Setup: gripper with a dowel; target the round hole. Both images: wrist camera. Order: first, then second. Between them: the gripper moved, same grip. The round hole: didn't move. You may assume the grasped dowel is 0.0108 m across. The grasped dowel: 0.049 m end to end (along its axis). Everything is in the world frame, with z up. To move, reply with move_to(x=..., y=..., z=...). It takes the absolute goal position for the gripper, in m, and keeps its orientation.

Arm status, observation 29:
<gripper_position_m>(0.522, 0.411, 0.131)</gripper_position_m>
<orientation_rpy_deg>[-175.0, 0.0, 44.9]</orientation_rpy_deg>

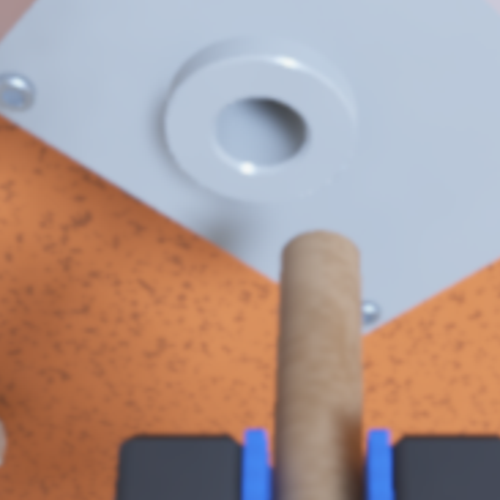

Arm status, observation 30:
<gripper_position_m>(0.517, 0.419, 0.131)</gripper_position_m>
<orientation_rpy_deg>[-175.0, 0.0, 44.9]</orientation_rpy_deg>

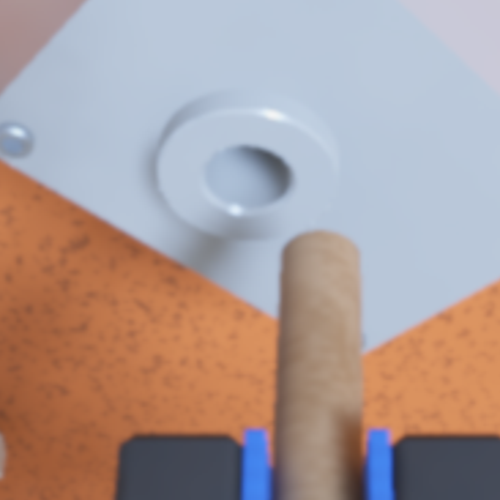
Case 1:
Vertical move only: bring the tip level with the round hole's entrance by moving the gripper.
move_to(x=0.517, y=0.419, z=0.108)
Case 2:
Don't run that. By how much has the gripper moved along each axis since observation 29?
(-0.005, 0.008, 0.000)
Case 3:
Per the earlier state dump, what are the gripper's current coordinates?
(0.517, 0.419, 0.131)
